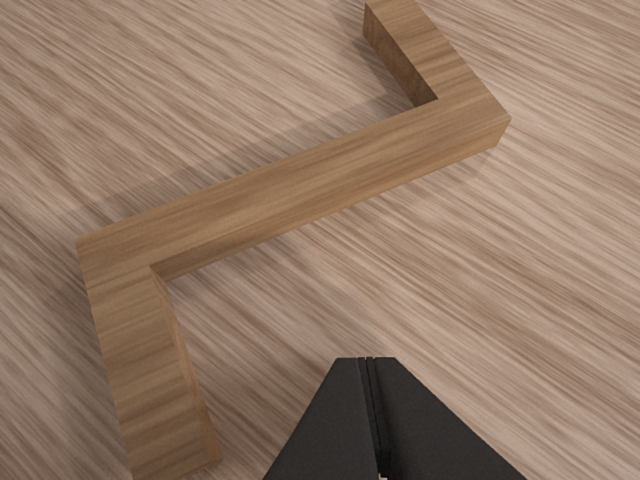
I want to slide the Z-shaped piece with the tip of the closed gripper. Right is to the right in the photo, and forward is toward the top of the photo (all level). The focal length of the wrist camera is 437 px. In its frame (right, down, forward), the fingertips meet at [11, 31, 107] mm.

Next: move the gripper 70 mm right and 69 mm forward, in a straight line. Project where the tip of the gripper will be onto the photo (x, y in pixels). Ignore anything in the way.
[582, 138]

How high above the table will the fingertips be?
9 mm

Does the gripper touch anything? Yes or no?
No

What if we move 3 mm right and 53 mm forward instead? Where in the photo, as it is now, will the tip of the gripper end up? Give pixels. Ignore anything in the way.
[366, 184]
